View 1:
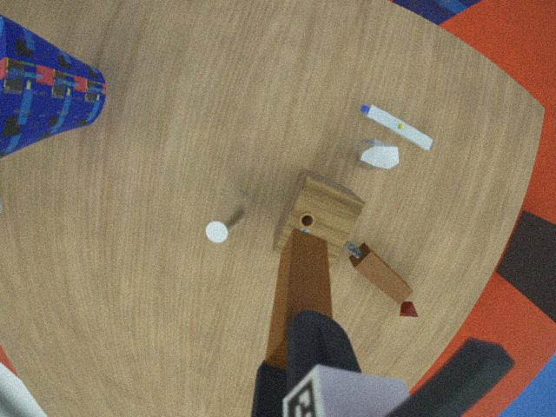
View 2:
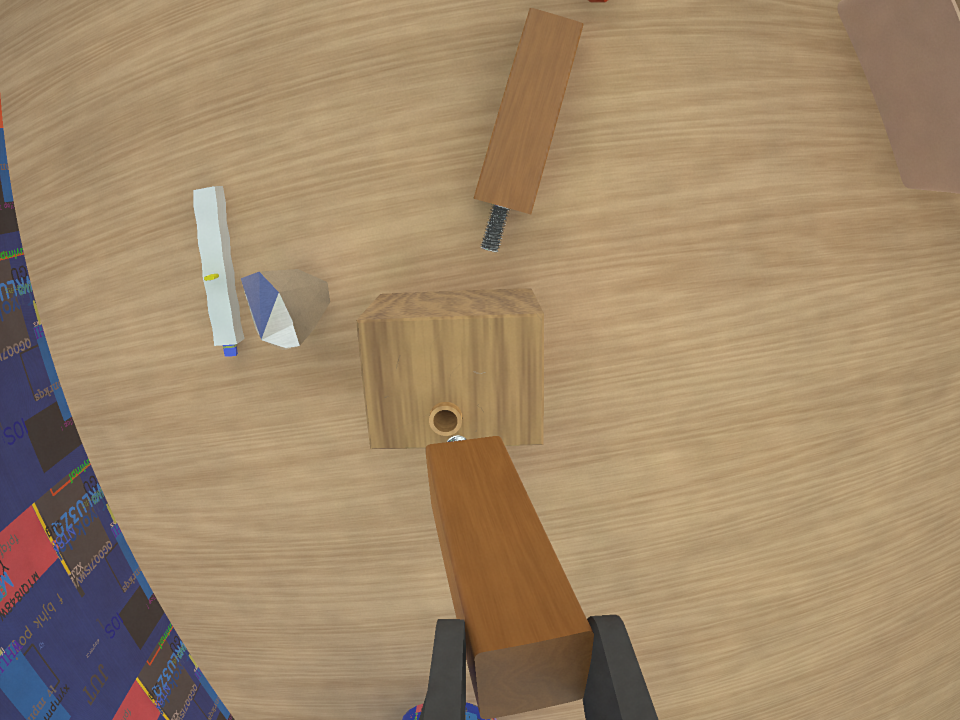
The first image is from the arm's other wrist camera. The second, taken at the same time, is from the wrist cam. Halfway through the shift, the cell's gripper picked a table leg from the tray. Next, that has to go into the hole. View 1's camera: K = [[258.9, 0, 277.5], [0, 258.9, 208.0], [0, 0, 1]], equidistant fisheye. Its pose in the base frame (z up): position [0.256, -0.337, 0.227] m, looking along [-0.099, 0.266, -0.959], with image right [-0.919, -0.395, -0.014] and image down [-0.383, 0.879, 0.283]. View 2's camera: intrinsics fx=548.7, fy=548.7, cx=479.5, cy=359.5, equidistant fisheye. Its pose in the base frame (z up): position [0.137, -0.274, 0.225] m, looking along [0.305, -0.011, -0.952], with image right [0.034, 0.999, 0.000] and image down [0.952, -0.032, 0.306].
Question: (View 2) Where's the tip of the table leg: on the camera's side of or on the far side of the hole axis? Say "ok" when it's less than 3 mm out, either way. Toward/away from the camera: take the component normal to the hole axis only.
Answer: ok

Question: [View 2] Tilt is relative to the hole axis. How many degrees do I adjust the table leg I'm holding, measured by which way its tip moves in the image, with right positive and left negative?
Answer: 10°

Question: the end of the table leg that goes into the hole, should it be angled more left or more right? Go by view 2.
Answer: right

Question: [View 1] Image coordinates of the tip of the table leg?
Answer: [303, 233]

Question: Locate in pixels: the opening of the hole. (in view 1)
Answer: [307, 220]

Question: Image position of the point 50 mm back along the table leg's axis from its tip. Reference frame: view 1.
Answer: [302, 283]

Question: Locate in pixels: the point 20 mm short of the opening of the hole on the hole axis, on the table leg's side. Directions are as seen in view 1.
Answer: [310, 230]

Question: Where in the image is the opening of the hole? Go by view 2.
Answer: [445, 421]

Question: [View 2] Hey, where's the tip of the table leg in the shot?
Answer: [457, 445]

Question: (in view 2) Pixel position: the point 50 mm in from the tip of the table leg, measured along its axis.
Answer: [487, 537]

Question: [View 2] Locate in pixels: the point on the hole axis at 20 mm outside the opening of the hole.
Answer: [441, 447]

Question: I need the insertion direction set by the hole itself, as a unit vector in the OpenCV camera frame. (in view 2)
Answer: [0.00, -0.31, 0.95]

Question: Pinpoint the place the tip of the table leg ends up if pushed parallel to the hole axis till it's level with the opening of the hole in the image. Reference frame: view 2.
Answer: [458, 425]

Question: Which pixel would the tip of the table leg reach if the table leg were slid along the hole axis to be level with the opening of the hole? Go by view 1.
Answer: [302, 225]
